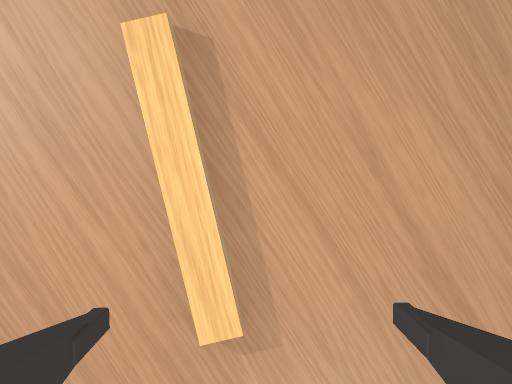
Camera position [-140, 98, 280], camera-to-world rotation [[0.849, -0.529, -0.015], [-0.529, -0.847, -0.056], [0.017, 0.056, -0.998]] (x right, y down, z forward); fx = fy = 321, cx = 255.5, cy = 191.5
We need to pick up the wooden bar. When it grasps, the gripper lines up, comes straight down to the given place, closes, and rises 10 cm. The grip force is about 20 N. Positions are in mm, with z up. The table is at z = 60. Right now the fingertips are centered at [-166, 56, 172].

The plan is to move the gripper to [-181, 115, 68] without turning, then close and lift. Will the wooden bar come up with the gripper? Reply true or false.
true

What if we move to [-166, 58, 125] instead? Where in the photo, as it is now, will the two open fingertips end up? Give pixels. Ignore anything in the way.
[150, 270] and [347, 267]

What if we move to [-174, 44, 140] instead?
[141, 318] and [358, 315]

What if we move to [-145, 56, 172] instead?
[161, 285] and [444, 281]

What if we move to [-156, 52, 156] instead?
[154, 295] and [399, 291]
